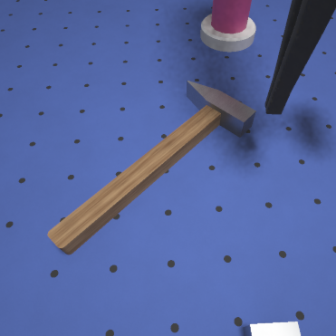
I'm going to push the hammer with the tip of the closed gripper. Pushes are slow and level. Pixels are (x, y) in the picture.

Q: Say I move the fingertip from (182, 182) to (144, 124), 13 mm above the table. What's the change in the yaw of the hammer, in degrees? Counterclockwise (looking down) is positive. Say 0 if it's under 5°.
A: -40

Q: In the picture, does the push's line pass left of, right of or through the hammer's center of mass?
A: Left of it

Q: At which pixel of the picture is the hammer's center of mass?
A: (213, 116)

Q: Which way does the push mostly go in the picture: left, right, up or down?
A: up
